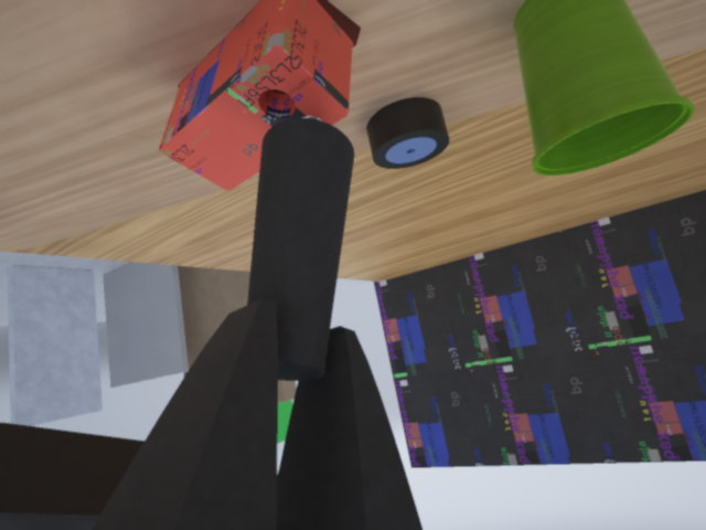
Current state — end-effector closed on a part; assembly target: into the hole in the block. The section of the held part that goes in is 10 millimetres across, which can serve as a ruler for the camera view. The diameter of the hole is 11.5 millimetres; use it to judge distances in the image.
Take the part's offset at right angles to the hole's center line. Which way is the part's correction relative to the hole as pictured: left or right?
Left
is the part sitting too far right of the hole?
yes
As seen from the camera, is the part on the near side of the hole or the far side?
far
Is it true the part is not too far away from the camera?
No
